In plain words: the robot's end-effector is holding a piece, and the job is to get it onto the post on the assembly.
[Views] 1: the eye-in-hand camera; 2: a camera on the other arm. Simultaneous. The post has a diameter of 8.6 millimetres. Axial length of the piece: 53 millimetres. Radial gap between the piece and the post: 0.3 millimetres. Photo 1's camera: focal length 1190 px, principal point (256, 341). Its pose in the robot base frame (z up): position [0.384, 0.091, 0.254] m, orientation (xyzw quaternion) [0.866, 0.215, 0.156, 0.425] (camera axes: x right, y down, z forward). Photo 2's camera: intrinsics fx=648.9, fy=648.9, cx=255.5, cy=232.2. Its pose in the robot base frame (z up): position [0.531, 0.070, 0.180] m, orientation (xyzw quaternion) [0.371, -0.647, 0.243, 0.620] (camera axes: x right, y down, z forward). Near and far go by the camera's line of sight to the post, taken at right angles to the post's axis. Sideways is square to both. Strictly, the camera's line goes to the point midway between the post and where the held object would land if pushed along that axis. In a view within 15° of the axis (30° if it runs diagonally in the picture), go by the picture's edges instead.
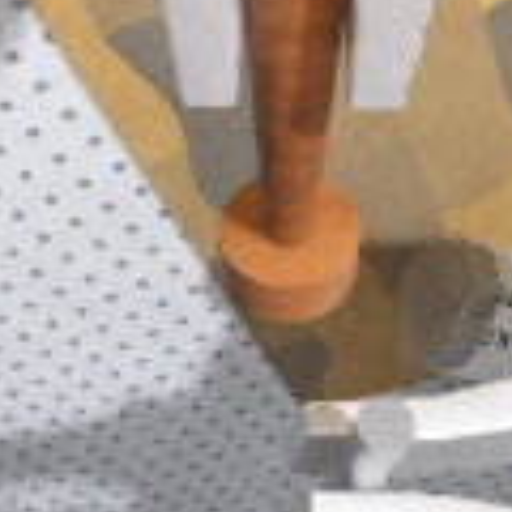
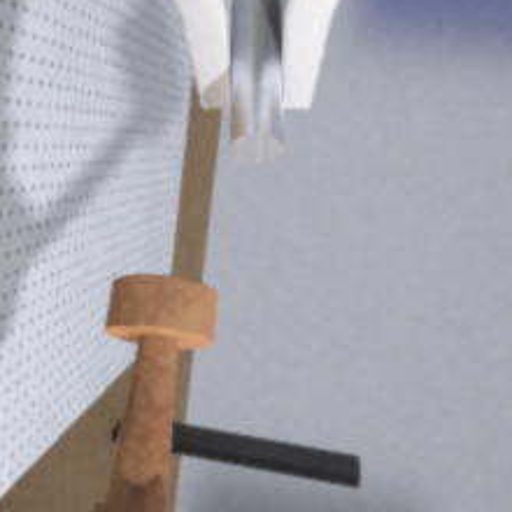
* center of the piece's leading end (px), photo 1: (287, 265)
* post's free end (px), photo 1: (386, 424)
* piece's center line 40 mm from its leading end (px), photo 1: (293, 41)
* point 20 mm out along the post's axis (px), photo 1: (419, 363)
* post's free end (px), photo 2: (255, 149)
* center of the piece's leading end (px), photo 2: (165, 289)
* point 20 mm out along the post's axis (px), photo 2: (255, 265)
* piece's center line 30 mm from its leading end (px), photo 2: (139, 480)
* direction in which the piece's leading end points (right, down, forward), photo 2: [0.09, -0.93, 0.34]
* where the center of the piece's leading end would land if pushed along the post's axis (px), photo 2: (172, 199)
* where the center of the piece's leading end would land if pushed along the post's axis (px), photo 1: (271, 326)

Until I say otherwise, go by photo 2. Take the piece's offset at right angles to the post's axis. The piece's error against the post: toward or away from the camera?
Away

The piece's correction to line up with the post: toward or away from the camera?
Toward

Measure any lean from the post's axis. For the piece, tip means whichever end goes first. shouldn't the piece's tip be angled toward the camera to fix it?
no

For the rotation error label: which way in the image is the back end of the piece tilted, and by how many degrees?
Left, 4.5°

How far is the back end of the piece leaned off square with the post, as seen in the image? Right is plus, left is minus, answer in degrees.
-4.5°

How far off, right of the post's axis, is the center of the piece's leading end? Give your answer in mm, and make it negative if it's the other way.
-13.8

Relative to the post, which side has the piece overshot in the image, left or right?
Left

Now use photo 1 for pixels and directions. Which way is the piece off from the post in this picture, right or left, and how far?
Left, 20.2 mm

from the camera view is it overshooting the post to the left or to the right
to the left

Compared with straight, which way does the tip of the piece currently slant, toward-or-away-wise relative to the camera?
Toward the camera
